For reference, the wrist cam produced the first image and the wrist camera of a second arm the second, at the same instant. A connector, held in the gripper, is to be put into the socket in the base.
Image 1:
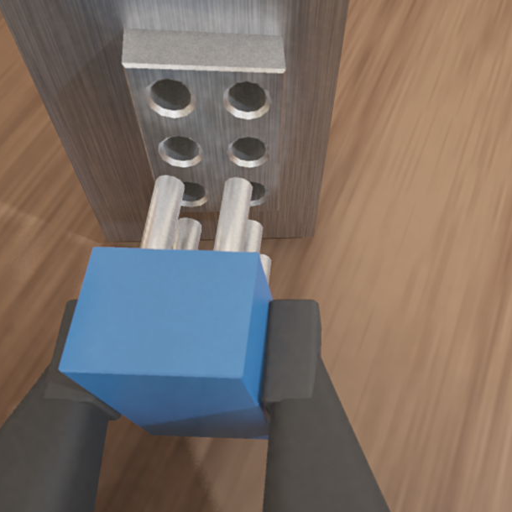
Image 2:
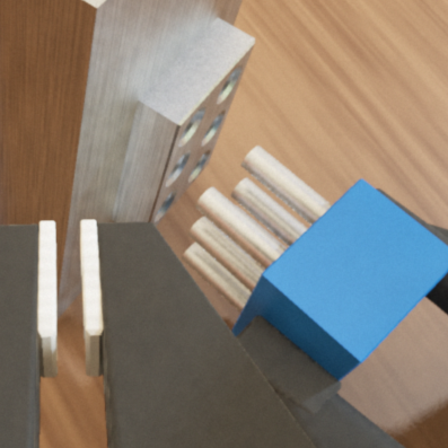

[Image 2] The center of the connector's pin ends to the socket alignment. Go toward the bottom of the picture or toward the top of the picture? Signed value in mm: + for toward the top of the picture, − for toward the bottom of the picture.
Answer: 7.0

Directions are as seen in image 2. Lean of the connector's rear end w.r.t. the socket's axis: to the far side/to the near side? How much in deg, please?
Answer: 5.3° to the near side

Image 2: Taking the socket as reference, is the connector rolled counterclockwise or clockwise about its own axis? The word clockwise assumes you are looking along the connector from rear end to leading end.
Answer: Counterclockwise

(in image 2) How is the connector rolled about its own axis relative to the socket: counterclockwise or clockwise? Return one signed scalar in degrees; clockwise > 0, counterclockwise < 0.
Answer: -8.7

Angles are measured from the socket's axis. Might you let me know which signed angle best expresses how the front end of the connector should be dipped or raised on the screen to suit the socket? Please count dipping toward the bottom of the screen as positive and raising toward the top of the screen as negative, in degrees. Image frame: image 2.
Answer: +8.1°

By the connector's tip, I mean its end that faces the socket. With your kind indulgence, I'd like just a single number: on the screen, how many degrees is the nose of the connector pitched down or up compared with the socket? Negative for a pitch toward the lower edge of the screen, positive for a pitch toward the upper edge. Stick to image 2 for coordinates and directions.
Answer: +8.1°

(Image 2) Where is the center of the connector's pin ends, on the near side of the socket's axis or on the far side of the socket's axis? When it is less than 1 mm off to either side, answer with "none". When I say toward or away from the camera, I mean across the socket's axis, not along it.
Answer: Far side

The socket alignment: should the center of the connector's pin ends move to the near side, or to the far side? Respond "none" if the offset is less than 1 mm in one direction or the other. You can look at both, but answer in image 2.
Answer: Near side
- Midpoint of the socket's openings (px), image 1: (215, 152)
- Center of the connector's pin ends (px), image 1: (220, 226)
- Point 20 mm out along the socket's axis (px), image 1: (218, 245)
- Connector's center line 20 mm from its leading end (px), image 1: (204, 318)
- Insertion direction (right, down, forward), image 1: [-0.13, -0.91, 0.40]
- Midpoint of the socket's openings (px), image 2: (196, 148)
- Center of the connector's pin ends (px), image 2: (217, 206)
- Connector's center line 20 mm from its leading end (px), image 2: (298, 276)
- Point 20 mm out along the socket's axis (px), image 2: (291, 207)
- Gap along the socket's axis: 8.0 mm
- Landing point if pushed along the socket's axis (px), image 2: (183, 184)
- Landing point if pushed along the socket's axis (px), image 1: (218, 192)
